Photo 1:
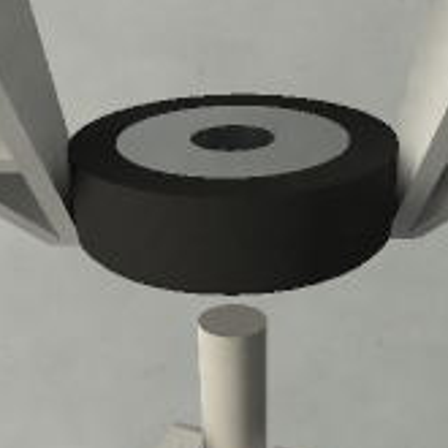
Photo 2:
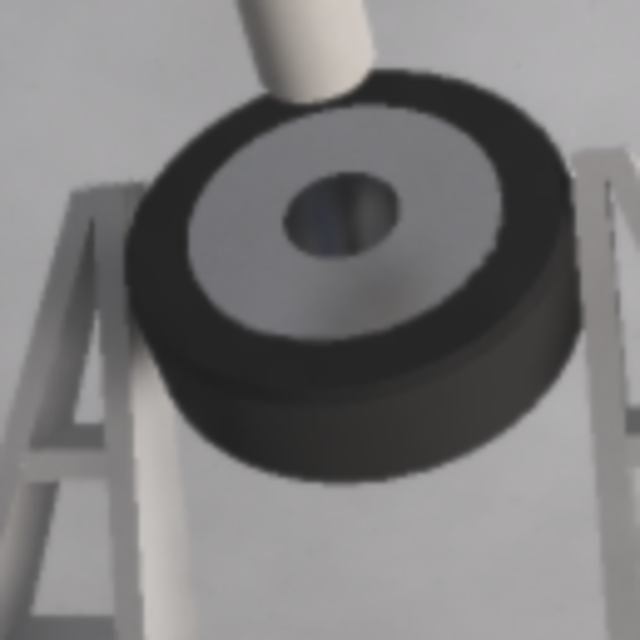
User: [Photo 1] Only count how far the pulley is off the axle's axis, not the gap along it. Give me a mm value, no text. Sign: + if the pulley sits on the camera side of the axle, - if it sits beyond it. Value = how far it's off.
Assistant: 2.5
